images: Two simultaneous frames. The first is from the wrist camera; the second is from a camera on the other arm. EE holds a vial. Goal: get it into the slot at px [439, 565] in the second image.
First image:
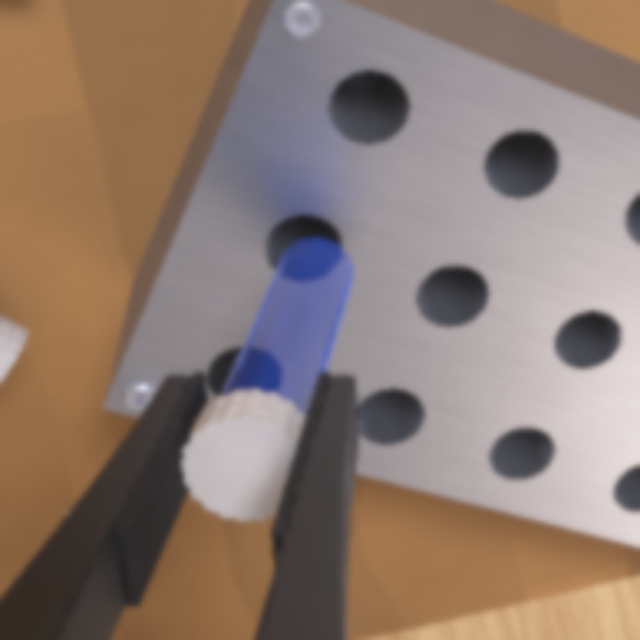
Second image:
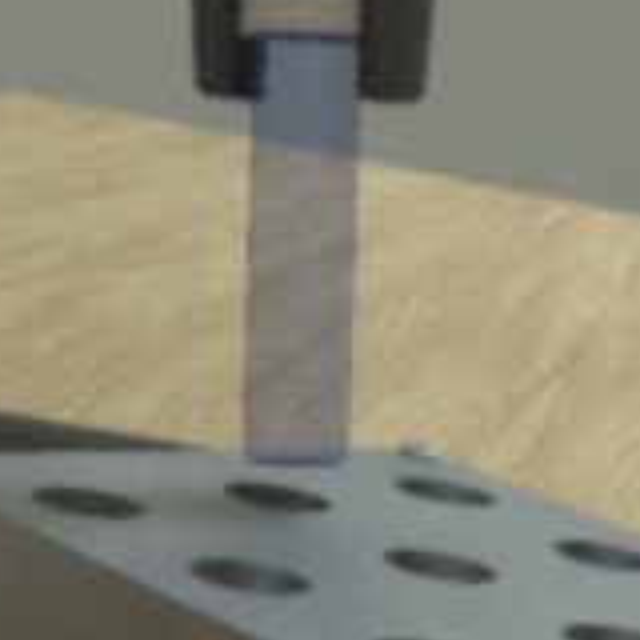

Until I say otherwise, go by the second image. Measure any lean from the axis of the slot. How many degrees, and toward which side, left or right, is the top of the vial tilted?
8 degrees, left
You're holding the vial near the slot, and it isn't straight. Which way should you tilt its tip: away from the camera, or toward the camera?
away
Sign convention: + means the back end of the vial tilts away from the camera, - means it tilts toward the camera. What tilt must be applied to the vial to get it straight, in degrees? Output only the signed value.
-8
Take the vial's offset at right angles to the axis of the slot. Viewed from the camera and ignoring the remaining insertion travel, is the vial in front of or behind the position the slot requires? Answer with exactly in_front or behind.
behind
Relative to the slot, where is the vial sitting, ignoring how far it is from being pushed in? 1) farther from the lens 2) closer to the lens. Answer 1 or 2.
1
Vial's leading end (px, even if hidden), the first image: (317, 268)
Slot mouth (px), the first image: (452, 296)
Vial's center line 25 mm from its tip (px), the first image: (292, 338)
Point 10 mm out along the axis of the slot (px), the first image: (459, 325)
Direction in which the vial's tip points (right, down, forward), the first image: [0.00, -0.37, 0.93]
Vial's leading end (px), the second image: (295, 462)
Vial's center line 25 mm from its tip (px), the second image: (301, 264)
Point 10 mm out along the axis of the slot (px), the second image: (454, 486)
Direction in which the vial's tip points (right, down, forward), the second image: [-0.04, 0.99, 0.16]
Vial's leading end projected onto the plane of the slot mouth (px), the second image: (288, 502)
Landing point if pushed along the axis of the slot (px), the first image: (317, 254)
